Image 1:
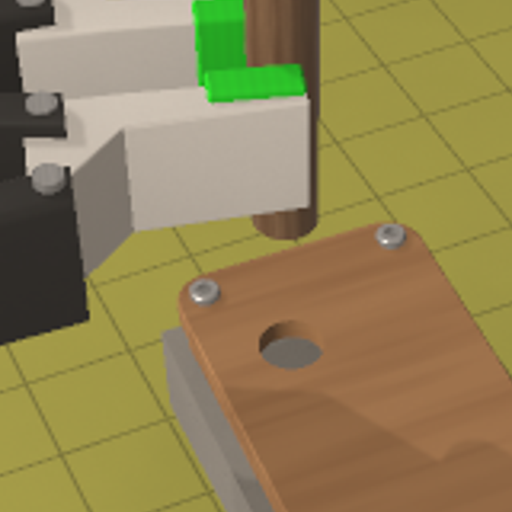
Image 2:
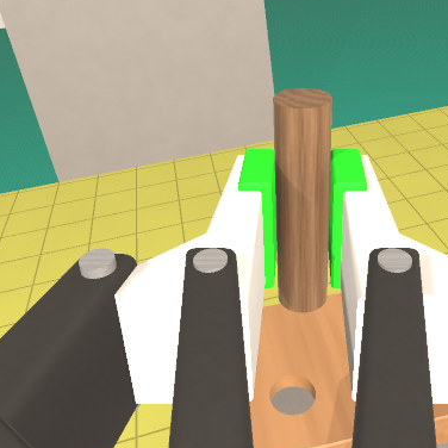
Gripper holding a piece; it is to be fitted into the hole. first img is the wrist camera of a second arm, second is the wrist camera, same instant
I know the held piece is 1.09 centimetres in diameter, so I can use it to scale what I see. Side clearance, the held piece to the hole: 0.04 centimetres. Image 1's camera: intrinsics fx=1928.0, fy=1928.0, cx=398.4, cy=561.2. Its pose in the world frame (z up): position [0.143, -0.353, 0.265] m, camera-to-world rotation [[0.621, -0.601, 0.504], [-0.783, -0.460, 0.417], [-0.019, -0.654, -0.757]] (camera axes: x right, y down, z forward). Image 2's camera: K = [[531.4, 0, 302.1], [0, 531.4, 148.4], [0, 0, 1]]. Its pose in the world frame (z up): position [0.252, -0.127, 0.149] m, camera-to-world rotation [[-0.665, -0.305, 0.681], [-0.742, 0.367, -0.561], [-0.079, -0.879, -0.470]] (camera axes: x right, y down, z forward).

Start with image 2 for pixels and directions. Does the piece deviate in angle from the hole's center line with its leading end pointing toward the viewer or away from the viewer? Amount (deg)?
1.1 degrees toward
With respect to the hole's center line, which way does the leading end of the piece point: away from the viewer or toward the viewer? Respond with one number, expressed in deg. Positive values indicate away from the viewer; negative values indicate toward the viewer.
-1.1
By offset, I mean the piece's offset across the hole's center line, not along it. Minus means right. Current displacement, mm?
-2.5 mm
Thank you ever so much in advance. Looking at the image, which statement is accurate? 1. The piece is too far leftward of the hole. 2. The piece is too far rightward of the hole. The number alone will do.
2
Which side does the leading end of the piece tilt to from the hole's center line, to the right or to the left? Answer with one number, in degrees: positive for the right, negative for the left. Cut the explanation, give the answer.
0.0
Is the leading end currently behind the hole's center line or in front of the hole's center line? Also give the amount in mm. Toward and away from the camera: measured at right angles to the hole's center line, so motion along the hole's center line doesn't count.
0.4 mm in front
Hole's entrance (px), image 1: [291, 344]
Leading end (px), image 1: [285, 217]
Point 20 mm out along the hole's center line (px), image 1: [287, 263]
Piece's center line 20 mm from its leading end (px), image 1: [283, 120]
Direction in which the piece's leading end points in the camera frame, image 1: [-0.03, 0.60, 0.80]
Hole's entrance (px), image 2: [292, 394]
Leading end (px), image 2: [302, 295]
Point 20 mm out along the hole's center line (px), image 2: [292, 336]
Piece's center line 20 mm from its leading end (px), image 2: [302, 220]
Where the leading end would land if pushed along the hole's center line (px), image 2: [302, 395]
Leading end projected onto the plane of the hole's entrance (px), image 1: [291, 355]
